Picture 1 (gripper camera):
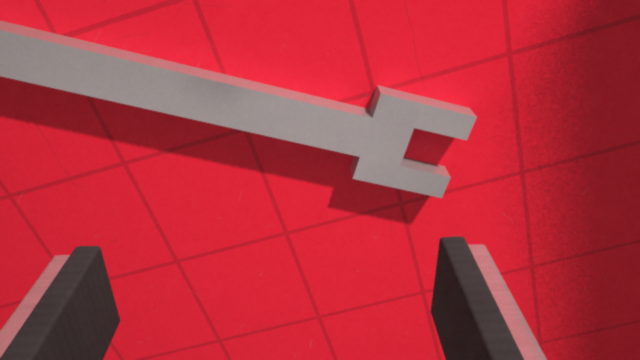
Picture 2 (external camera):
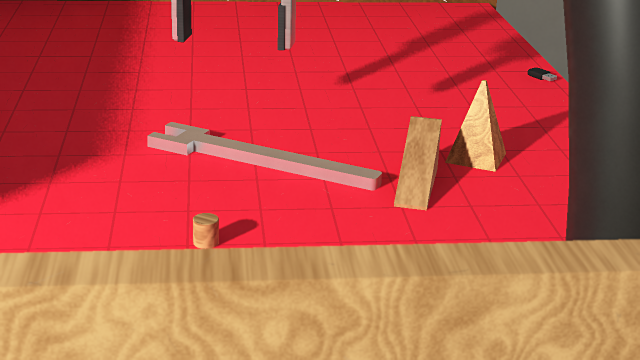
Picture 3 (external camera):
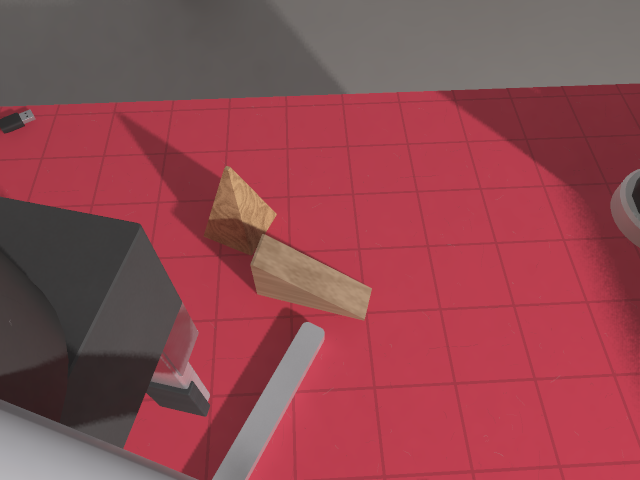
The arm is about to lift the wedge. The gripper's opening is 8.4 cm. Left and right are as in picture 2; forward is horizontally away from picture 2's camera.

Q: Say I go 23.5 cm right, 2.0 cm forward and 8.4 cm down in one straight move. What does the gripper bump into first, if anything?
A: The pyramid
